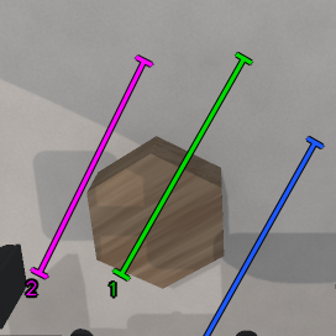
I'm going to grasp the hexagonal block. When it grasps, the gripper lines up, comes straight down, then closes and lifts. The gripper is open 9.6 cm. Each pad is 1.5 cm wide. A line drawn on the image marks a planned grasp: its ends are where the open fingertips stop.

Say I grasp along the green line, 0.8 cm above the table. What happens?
It's held firmly, and lifts cleanly.
